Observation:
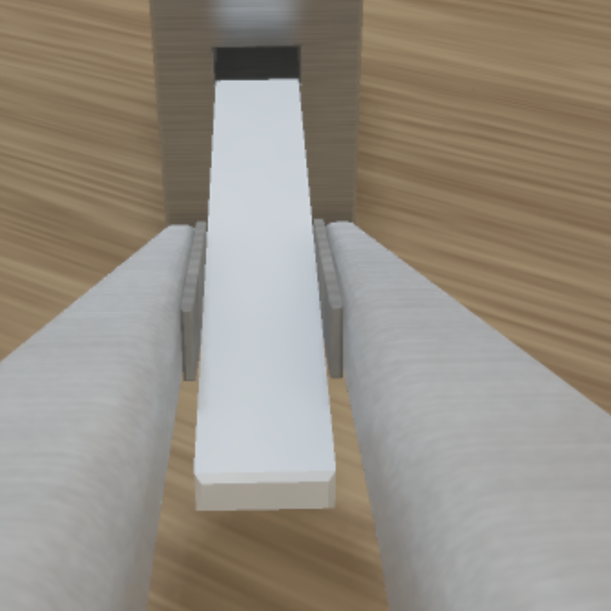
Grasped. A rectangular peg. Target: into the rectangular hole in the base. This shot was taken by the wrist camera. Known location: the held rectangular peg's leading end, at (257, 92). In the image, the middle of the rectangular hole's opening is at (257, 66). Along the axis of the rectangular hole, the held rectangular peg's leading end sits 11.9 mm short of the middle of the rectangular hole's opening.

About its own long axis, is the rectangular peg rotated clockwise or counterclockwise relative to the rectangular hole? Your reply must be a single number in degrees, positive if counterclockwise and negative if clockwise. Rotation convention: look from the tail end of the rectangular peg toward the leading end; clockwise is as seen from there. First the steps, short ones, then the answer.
Across its leading end, its midline runs from (220, 92) to (293, 91)
Matched to the rectangular hole, that would run from (220, 92) to (293, 91)
So it's rolled about 0°
Answer: 0
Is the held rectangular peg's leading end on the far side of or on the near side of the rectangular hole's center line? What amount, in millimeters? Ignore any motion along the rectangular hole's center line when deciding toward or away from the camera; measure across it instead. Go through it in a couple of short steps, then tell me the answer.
Leading end at (257, 92), rectangular hole at (257, 66)
Gap along the axis ≈ 11.9 mm
Pushed straight in, it lands at (256, 61)
Its miss has a component of 4.3 px to the near side
Scale that way ≈ 5.81 px/mm
Offset = 4.3 / 5.81 = 0.7 mm
Answer: near side, 0.7 mm
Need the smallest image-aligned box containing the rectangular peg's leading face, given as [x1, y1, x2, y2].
[220, 81, 293, 102]
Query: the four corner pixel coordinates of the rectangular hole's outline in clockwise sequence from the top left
(212, 48), (301, 46), (300, 83), (214, 85)
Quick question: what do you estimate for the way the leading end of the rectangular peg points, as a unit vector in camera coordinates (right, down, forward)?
[-0.02, -0.55, 0.83]
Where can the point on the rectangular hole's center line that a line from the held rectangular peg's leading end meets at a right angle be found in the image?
(257, 96)
